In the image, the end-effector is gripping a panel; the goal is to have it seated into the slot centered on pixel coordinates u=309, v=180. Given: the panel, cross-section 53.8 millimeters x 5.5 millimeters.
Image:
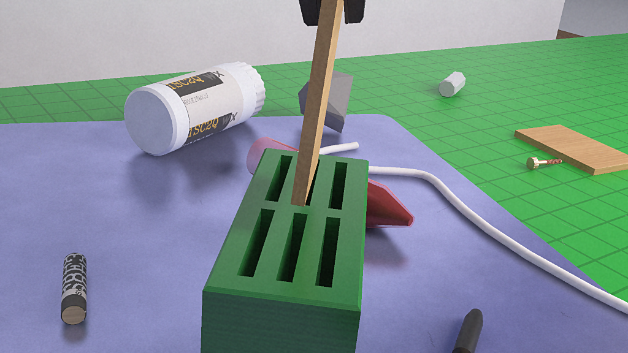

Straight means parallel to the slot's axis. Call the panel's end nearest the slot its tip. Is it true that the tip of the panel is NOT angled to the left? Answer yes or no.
no
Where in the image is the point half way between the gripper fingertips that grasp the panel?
[334, 23]
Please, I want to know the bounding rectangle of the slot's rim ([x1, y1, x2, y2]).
[296, 158, 320, 205]
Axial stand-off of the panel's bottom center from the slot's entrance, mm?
13.4 mm
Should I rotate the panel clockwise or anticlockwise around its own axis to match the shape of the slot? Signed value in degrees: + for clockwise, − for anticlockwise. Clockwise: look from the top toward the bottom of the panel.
-1
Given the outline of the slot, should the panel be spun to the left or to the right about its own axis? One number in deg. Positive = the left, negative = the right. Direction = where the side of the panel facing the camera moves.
-1
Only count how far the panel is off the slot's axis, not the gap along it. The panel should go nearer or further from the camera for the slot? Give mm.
Further, 31.5 mm.
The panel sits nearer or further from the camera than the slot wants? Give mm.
Nearer, 31.5 mm.
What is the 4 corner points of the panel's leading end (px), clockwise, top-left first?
[305, 160], [317, 162], [304, 207], [290, 204]
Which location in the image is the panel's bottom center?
[305, 181]
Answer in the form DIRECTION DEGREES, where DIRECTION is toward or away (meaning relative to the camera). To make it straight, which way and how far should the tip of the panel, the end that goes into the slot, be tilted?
away 3
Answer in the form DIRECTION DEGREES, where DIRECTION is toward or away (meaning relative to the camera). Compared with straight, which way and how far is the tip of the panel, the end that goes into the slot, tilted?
toward 3
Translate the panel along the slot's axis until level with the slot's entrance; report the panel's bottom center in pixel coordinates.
[302, 209]
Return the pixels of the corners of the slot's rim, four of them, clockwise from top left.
[308, 158], [320, 159], [309, 205], [296, 204]
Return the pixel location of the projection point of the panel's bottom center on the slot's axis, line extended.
[311, 154]
